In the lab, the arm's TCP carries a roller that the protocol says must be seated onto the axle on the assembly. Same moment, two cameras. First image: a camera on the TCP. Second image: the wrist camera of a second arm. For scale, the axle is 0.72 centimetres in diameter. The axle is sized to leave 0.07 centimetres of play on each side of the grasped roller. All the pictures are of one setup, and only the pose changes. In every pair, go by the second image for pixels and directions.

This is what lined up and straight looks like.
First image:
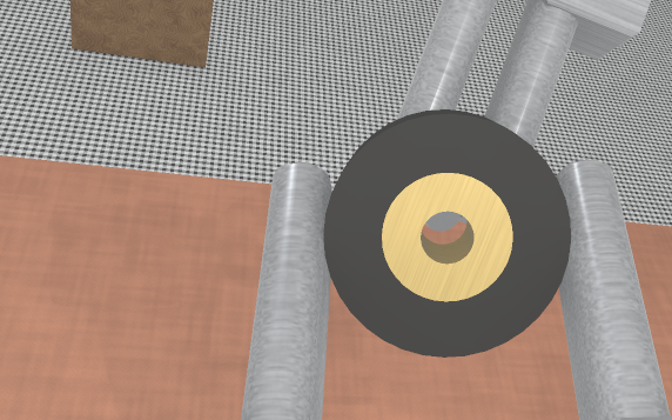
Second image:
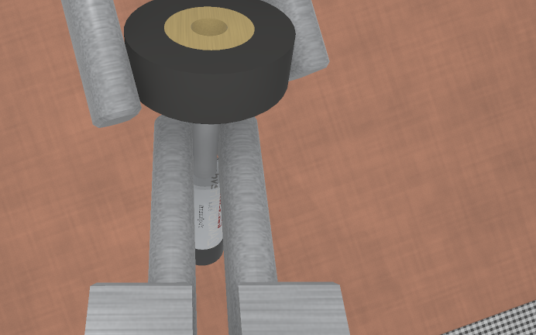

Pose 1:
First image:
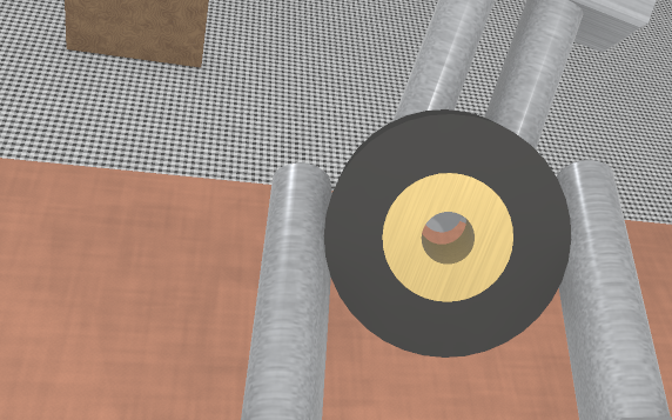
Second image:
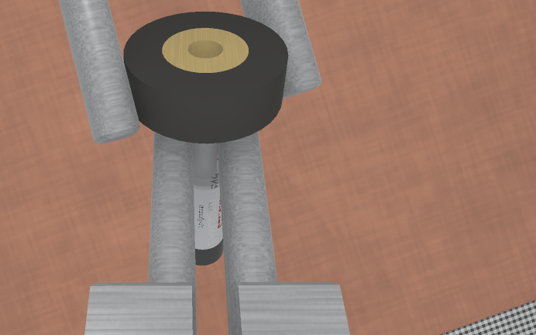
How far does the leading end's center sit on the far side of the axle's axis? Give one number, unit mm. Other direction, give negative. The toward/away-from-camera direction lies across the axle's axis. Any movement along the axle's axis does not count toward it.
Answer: 1

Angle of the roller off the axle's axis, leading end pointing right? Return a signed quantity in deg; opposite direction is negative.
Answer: 1
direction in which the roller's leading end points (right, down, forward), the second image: [0.01, 0.80, 0.60]

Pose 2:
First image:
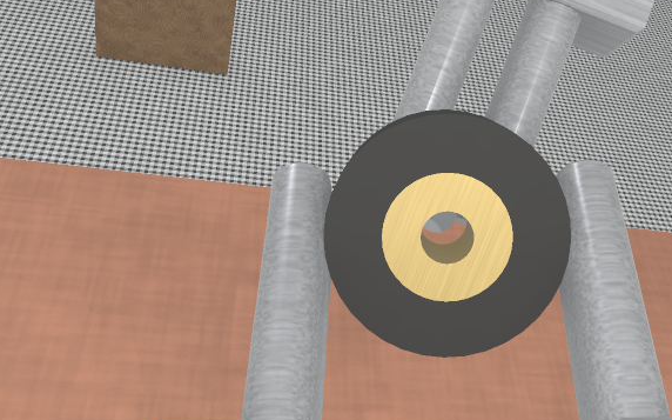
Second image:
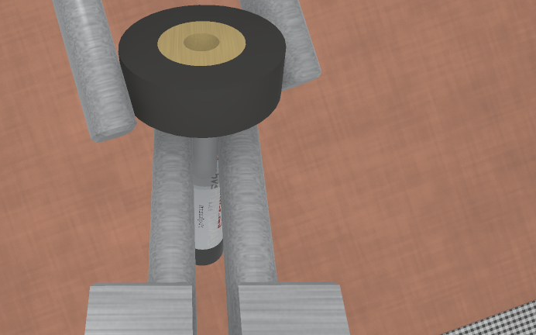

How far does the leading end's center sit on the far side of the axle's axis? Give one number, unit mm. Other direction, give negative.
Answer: 0

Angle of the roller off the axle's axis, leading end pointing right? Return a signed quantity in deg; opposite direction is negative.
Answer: 2
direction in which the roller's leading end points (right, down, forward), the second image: [0.03, 0.80, 0.60]

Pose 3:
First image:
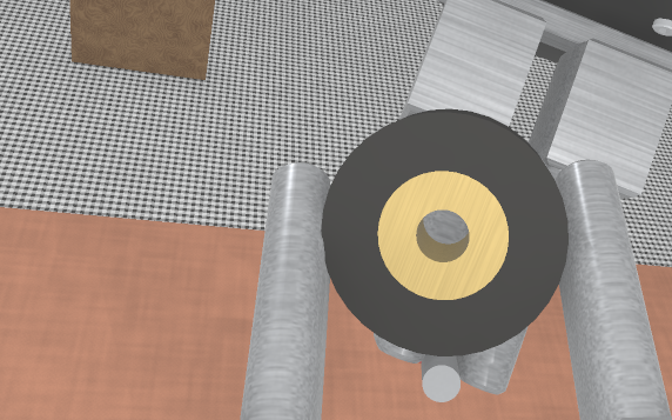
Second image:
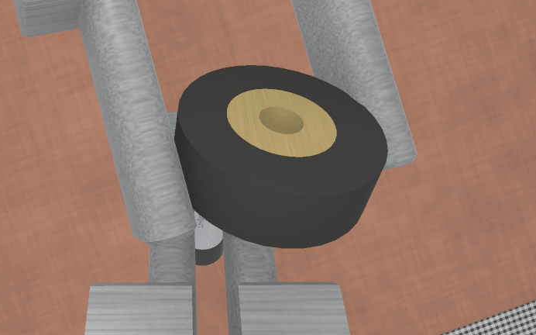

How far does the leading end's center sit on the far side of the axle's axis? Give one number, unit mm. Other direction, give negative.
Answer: -28

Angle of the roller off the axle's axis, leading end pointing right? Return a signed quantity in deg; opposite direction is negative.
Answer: -6
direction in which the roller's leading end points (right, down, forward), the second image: [-0.11, 0.81, 0.57]
